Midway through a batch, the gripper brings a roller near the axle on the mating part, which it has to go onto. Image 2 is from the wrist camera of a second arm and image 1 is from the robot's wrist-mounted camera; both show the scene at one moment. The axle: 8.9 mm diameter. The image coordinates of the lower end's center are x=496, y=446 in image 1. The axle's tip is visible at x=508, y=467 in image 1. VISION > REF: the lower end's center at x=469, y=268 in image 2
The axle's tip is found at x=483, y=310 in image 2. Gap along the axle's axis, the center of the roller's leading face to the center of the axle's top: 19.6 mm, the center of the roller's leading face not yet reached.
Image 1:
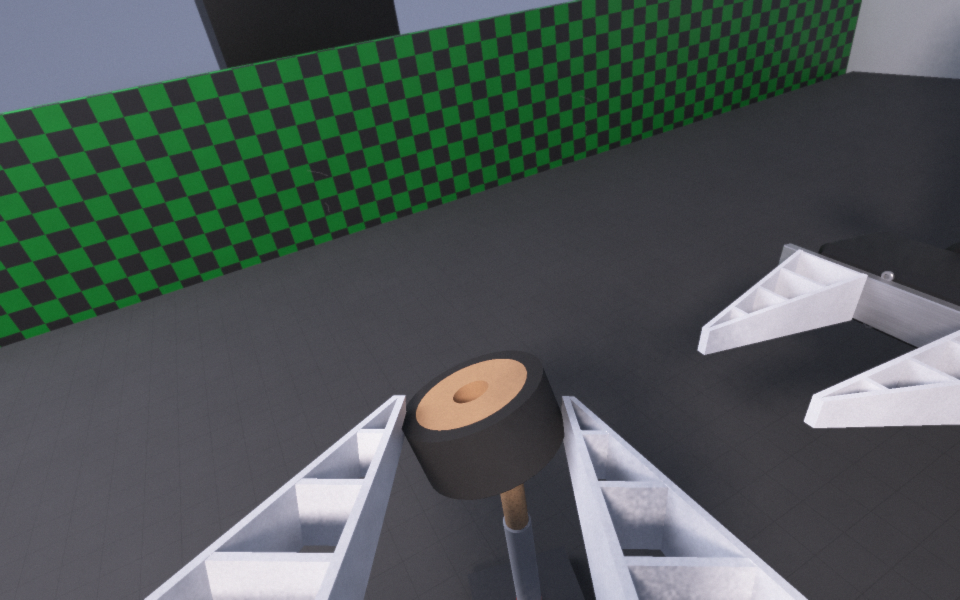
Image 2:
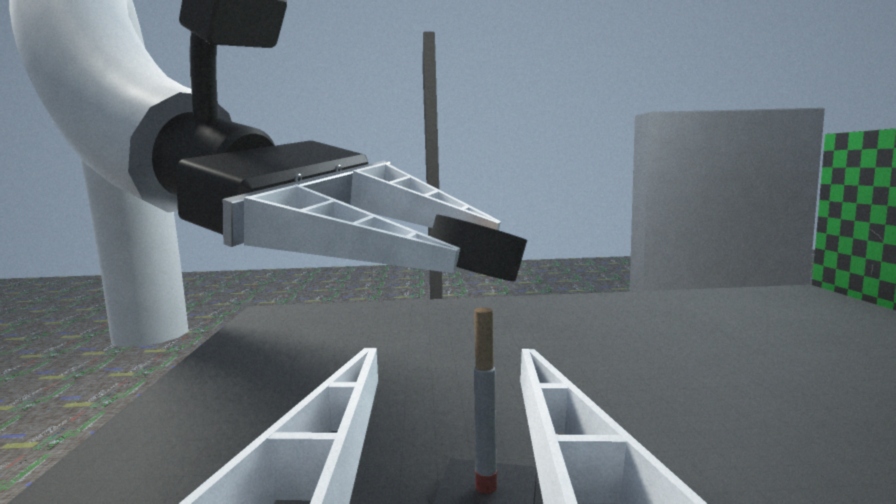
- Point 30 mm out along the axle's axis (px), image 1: x=498, y=404
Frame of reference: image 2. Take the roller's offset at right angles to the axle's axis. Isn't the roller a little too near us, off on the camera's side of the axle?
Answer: No
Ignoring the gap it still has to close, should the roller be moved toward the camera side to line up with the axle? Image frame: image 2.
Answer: Yes
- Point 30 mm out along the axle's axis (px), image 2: x=482, y=249
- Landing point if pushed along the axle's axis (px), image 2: x=470, y=307
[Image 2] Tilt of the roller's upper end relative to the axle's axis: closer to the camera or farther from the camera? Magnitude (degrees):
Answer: 9.0° farther
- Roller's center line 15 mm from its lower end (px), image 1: x=478, y=407
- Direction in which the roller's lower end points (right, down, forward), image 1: [0.37, 0.88, 0.30]
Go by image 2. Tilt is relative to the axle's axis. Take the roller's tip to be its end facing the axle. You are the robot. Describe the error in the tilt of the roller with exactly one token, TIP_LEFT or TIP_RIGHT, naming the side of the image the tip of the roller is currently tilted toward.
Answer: TIP_LEFT
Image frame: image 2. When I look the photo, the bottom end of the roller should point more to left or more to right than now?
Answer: right
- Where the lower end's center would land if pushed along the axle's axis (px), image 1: x=502, y=486
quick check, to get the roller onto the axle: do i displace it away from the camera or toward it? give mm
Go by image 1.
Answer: away from the camera, 7.5 mm
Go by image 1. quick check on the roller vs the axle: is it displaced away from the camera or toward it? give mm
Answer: toward the camera, 7.5 mm
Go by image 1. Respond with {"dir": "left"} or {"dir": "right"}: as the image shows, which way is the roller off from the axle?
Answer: {"dir": "left"}
